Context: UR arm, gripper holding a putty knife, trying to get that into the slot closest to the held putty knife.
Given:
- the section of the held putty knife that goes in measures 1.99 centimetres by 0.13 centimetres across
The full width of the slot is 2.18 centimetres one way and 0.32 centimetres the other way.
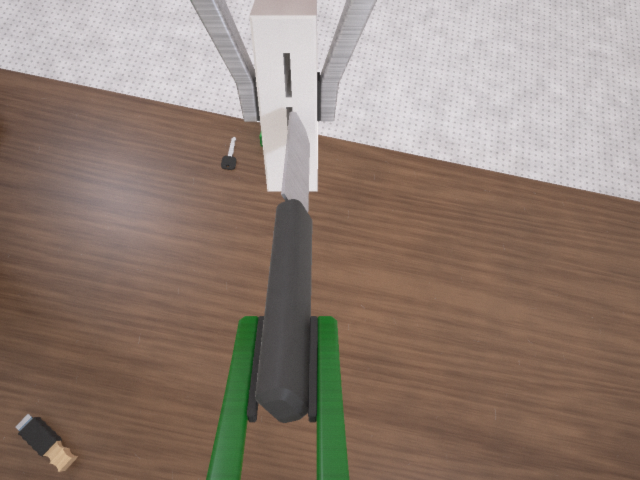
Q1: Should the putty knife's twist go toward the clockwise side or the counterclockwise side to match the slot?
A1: clockwise
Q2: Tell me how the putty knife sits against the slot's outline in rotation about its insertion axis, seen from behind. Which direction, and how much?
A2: Counterclockwise, 25 degrees
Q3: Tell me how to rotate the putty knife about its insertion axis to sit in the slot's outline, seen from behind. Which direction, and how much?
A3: Clockwise, 25 degrees
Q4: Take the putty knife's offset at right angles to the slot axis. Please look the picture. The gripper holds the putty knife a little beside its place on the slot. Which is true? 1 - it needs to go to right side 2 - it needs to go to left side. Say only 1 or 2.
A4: 2
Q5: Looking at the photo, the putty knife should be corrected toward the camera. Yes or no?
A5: No
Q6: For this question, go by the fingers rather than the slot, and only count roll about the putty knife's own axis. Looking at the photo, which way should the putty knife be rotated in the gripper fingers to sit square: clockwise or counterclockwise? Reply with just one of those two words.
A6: clockwise
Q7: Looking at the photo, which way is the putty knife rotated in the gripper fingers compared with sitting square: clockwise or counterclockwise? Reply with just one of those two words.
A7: counterclockwise
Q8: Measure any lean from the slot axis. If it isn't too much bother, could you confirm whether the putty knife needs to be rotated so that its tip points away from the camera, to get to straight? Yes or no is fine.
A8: No
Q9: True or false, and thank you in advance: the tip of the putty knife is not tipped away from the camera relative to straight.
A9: False
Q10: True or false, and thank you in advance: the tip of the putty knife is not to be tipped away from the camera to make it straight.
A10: True
